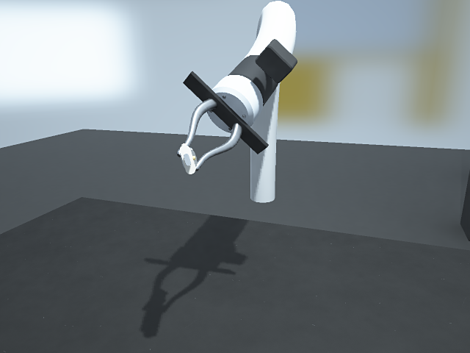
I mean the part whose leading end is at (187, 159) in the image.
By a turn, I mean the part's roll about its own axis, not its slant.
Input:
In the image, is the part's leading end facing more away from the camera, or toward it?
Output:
Toward
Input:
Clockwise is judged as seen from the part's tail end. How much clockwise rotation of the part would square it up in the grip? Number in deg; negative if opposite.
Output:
31
